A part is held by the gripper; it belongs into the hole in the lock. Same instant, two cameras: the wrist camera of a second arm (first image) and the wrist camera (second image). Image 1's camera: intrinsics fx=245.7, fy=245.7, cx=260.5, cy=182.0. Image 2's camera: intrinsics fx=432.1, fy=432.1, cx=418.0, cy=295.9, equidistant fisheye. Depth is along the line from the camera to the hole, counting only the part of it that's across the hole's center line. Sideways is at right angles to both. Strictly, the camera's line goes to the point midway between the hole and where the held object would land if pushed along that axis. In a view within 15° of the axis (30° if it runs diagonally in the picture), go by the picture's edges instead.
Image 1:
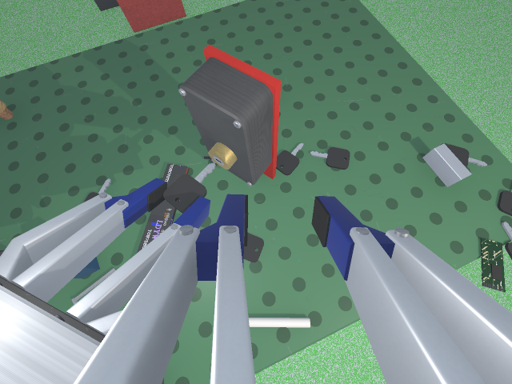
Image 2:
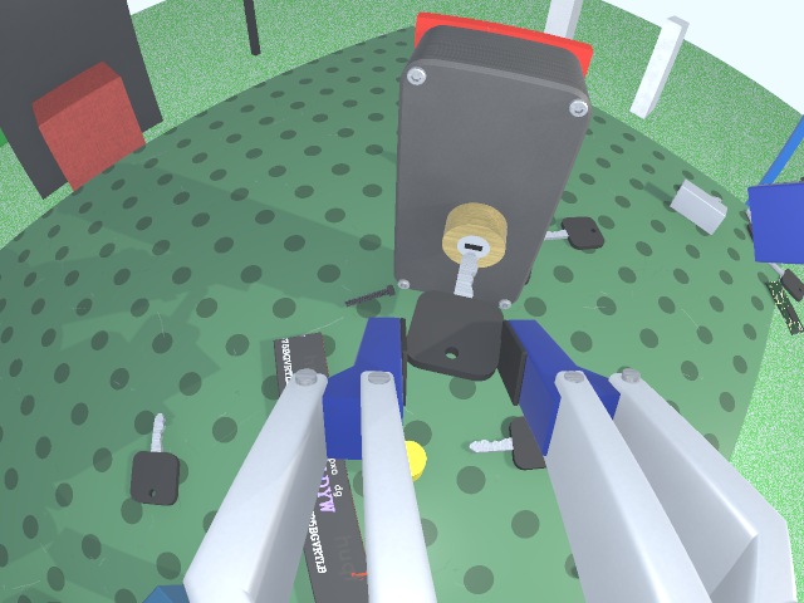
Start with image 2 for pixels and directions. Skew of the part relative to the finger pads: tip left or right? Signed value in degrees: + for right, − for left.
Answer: 14
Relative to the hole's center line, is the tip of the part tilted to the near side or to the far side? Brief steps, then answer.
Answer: Tip at [471, 254]
30 mm back along its center line: [458, 319]
If it were straight, that would be at [459, 325]
The difference has a component of 5.5 px to the near side
At about 1.67 px/mm, that's 5.5 / 1.67 = 3.3 mm
Its rear end leans asin(3.3 / 30) = 6° that way, so its tip points to the far side
=> Far side
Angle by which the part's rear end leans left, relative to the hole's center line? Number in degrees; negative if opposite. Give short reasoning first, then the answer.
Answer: Tip at [471, 254]
30 mm back along its center line: [458, 319]
If it were straight, that would be at [459, 325]
The difference has a component of 2.3 px left
At about 3.17 px/mm, that's 2.3 / 3.17 = 0.7 mm
Its rear end leans asin(0.7 / 30) = 1° that way, so its tip points right
=> 1
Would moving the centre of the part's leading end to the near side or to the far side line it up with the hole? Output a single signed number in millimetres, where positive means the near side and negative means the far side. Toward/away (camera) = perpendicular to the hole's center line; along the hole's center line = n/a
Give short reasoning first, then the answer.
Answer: Image 2: tip at [471, 254], hole at [473, 247]
Image 1: tip at [214, 164], hole at [218, 160]
Let g be the gap along the axis, d the offset away from image 2's camera, and s the offset to the right in image 2
s ≈ -0.4 mm
In image 2 it looks 2.8 mm out along the axis: 0.74 g + 0.67 d = 2.8
In image 1 it looks 4.5 mm out along the axis: 0.97 g + 0.22 d - 0.12 s = 4.5
Solving: g = 4.9 mm, d = -1.2 mm
=> -1.2
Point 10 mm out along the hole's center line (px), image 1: [211, 169]
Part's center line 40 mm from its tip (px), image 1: [181, 197]
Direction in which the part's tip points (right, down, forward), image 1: [0.60, -0.70, 0.38]
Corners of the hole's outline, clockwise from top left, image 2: [465, 242], [482, 246], [481, 251], [464, 248]
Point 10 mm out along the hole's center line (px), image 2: [470, 268]
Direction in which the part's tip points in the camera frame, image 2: [0.21, -0.73, 0.64]
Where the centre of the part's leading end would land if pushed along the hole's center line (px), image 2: [472, 244]
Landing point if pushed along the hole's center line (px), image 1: [218, 160]
